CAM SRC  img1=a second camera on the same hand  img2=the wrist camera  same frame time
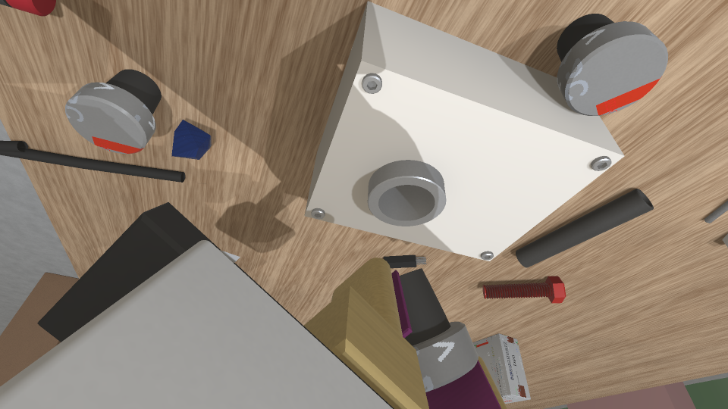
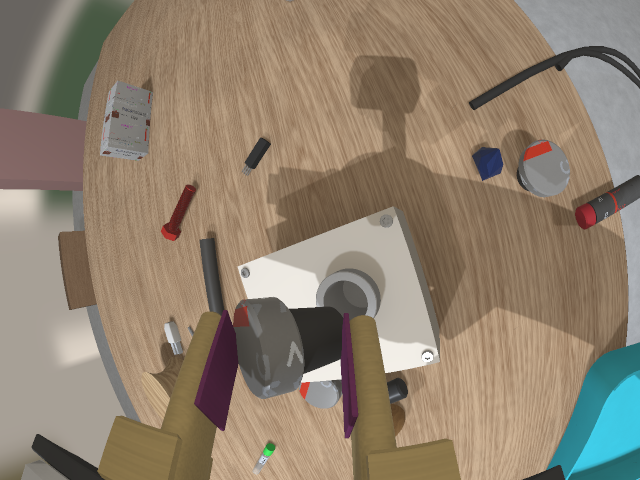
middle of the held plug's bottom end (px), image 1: [394, 279]
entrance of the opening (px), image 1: [406, 204]
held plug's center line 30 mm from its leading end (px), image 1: [430, 373]
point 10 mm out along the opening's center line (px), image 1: [407, 224]
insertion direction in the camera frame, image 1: [0.05, -0.77, 0.64]
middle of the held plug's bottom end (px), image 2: [331, 333]
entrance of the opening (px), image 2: [345, 303]
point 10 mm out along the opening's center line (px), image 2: [337, 309]
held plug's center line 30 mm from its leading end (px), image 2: [248, 350]
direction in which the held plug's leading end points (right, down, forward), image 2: [0.83, 0.00, 0.55]
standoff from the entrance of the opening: 36 mm
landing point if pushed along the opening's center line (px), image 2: [359, 304]
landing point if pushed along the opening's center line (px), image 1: [393, 196]
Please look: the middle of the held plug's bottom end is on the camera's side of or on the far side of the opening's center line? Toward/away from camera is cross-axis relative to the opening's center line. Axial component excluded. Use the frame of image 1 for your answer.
camera's side
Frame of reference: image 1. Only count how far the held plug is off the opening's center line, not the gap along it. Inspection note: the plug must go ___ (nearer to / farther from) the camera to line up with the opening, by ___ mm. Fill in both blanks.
Farther from, 5 mm
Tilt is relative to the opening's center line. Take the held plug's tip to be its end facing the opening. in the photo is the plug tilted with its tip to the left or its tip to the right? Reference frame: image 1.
left
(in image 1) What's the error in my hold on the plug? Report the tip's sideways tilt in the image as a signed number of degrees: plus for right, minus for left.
-21°
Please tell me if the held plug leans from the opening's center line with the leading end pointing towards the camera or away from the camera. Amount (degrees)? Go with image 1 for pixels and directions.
towards, 26 degrees
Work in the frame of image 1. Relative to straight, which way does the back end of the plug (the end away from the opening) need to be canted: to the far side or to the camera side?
Camera side
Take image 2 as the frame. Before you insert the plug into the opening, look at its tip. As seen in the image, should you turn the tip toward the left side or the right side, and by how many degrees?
The left side, 32 degrees
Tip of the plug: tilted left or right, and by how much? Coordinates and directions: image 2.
Right by 32°
